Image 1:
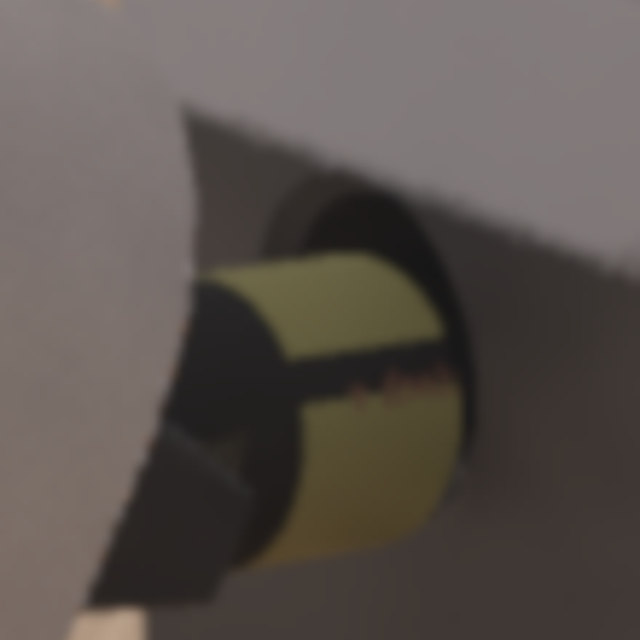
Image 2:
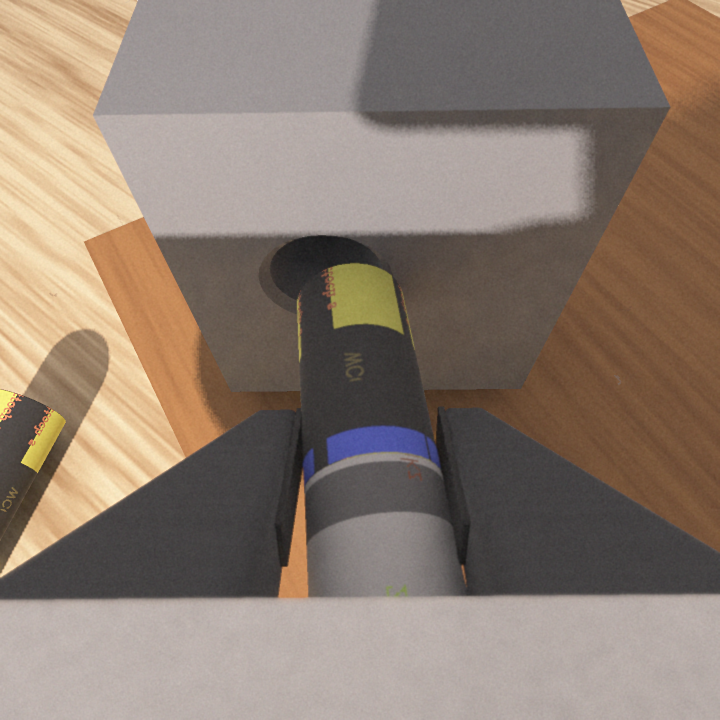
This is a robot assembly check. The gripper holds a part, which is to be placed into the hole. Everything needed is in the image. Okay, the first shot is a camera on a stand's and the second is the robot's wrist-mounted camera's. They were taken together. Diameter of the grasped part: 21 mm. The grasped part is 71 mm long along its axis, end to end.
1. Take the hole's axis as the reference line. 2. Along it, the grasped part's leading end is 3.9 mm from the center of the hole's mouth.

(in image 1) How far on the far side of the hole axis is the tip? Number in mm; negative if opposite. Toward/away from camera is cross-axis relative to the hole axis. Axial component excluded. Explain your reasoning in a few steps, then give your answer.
Image 1: tip at (361, 400), hole at (364, 348)
Image 2: tip at (350, 303), hole at (326, 281)
Let g be the gap along the axis, d the offset away from image 1's camera, and s the offset downward in image 1
s ≈ 3.6 mm
In image 1 it looks 1.2 mm out along the axis: 0.82 g + 0.57 d = 1.2
In image 2 it looks 4.9 mm across the axis (right is positive): -0.87 d + 0.49 s = 4.9
Solving: g = 4.0 mm, d = -3.6 mm
So: -3.6
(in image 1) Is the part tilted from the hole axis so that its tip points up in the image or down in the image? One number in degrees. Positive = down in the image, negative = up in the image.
+6
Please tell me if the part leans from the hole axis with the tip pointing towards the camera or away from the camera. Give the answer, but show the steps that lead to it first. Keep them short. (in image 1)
If it were straight, the part would be seen about 56° from end-on
It's seen about 47° from end-on
Its tail end leans 56 - 47 = 9° towards the camera, so its tip points away from the camera
So: away
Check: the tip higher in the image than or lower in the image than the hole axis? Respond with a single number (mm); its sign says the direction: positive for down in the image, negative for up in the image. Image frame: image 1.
+3.6
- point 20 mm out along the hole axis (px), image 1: (140, 412)
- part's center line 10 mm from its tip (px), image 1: (259, 416)
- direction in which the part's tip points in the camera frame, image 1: [0.68, -0.01, 0.74]
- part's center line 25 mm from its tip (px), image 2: (363, 408)
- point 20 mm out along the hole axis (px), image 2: (323, 370)
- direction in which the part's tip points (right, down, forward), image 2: [-0.11, -0.77, 0.63]
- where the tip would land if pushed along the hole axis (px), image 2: (350, 287)
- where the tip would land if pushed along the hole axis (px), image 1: (404, 387)
